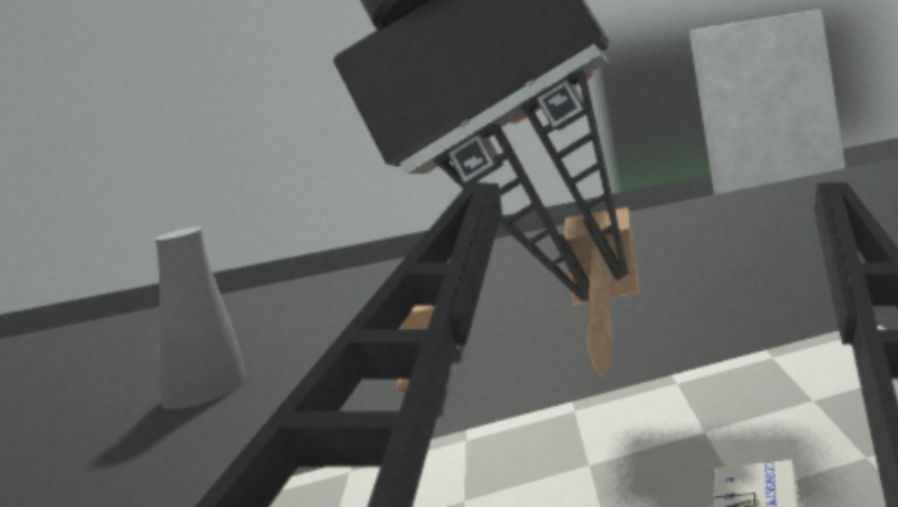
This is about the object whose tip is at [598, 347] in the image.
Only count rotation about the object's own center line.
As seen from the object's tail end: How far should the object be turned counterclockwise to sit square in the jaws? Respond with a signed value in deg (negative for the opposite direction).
-23
